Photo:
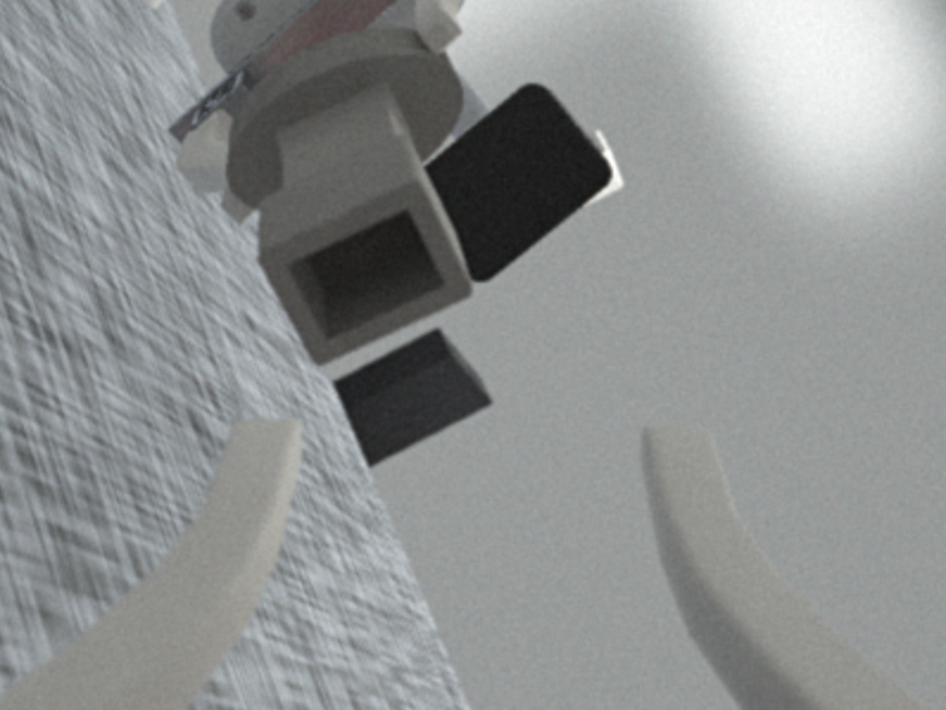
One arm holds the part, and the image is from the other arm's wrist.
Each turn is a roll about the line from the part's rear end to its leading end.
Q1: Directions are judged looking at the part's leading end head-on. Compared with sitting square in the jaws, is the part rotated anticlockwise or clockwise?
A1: Clockwise
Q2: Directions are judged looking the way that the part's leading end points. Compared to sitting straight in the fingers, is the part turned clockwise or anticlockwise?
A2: Anticlockwise
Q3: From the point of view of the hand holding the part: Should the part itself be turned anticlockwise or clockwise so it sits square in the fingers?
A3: Clockwise
